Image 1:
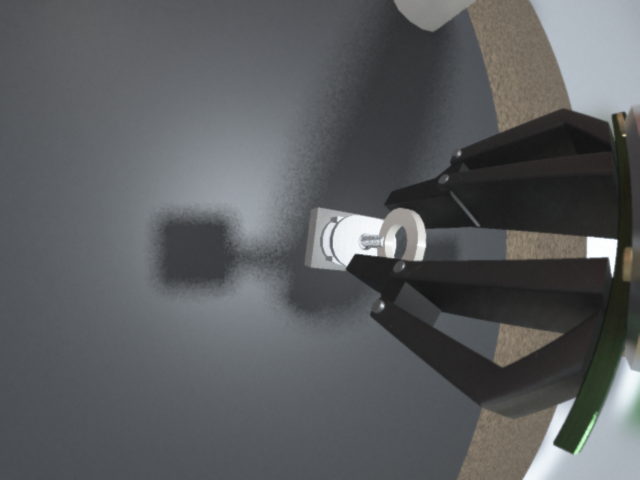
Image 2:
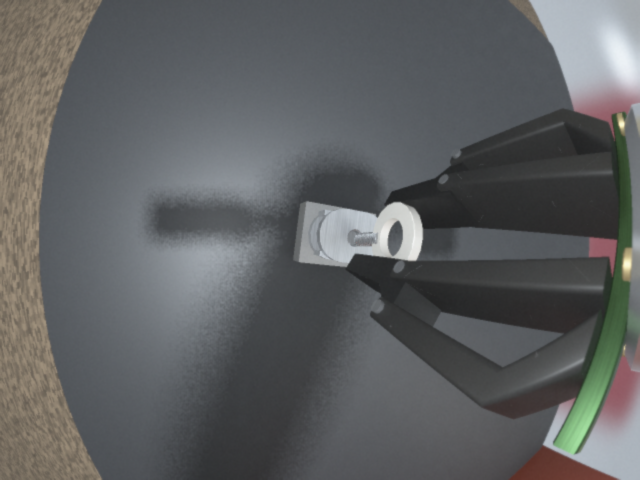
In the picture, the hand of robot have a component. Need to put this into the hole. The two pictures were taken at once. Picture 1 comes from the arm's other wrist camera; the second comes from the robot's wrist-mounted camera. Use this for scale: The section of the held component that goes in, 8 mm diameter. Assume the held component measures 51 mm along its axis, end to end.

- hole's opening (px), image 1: x=366, y=241
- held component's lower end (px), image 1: x=365, y=240
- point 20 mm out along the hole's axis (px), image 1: x=384, y=242
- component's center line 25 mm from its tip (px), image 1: x=388, y=242
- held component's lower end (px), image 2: x=359, y=239
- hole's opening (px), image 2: x=355, y=238
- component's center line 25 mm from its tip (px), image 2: x=383, y=238
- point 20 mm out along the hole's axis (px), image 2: x=372, y=238
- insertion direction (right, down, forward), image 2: [-0.34, -0.01, 0.94]
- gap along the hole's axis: 0.24 cm
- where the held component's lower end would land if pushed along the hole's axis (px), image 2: x=357, y=239
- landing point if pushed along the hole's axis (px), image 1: x=363, y=240

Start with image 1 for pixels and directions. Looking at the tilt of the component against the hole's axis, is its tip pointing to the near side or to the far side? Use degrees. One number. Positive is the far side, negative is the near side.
1

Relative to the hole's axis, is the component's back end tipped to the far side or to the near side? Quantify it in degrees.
1° to the near side

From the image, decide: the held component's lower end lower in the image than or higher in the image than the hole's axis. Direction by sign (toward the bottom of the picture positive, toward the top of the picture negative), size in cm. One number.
-0.10

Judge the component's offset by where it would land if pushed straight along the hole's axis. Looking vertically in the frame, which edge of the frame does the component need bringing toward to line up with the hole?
The bottom edge

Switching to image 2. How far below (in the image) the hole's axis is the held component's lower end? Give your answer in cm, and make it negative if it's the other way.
0.10

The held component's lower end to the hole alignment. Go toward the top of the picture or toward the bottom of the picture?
up

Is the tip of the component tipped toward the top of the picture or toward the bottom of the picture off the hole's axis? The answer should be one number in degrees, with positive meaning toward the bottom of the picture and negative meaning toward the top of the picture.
2

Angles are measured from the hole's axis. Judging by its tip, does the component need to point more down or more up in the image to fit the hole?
up
